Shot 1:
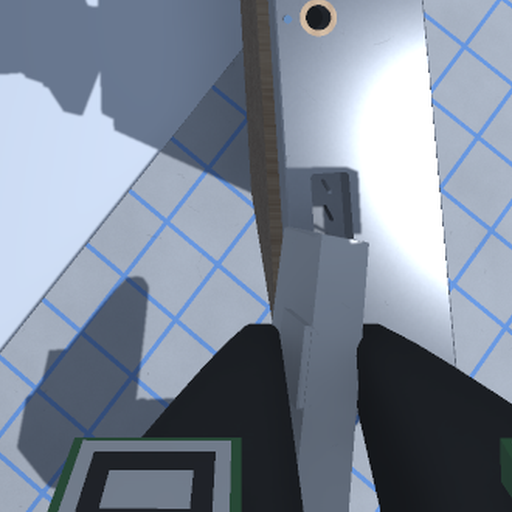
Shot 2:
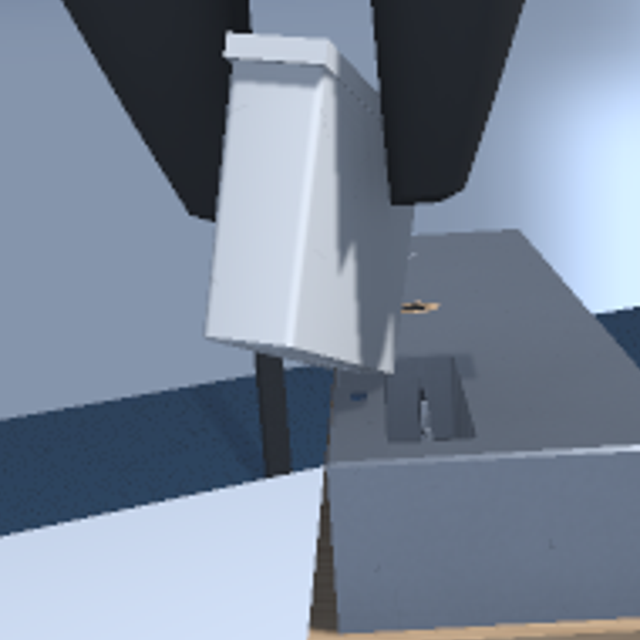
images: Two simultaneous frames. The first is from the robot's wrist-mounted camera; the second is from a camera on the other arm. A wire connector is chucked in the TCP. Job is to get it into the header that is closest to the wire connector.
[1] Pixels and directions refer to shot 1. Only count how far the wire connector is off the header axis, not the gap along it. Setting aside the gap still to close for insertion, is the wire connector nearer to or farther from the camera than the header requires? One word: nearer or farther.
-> farther

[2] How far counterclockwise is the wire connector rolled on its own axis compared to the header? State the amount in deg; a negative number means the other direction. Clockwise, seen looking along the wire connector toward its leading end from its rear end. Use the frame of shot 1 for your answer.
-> -15

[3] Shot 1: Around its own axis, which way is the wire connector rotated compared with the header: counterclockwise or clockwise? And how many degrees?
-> 15° clockwise

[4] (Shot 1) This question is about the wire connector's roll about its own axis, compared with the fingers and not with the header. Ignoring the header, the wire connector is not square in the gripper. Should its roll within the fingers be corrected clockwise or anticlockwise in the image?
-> Anticlockwise

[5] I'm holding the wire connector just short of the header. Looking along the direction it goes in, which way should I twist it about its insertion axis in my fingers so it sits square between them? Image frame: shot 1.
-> Counterclockwise

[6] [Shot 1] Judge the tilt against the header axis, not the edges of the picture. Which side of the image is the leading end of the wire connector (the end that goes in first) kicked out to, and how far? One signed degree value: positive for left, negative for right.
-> 14°

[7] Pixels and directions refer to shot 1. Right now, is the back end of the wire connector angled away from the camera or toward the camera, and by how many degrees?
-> Toward the camera, 11 degrees

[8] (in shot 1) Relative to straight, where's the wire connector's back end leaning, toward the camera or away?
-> It's leaning toward the camera.
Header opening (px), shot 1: (336, 263)
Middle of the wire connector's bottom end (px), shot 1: (290, 331)
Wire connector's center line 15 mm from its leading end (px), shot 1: (313, 353)
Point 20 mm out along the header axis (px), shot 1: (357, 311)
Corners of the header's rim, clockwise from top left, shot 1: (310, 174), (348, 171), (362, 356), (322, 359)
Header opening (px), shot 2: (424, 394)
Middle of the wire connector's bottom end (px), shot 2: (309, 360)
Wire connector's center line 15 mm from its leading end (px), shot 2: (328, 208)
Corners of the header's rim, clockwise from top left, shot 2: (382, 359), (453, 355), (477, 438), (386, 444)
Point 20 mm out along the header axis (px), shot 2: (415, 204)
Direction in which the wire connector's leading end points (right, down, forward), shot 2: [-0.13, 0.98, 0.15]
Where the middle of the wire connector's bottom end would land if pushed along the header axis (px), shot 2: (314, 423)
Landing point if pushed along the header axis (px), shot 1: (286, 314)

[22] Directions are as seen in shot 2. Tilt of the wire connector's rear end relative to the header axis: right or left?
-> Right

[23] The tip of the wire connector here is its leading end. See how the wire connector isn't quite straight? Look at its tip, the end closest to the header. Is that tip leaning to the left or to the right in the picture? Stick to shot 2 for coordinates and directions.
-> Left
